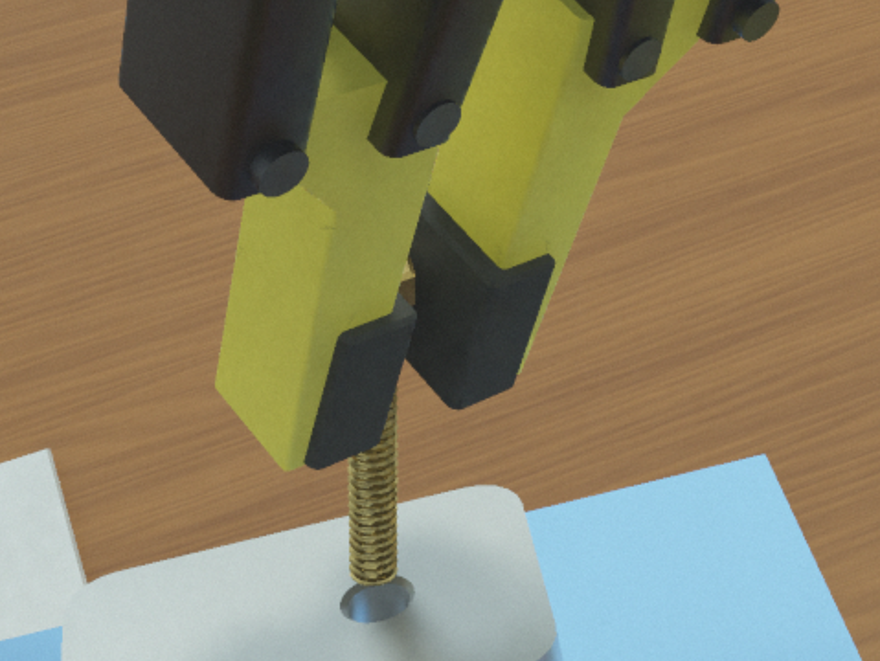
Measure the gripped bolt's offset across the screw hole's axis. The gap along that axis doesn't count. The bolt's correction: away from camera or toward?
Toward the camera.
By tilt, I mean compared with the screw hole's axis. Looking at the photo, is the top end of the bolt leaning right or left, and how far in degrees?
Right, 11°
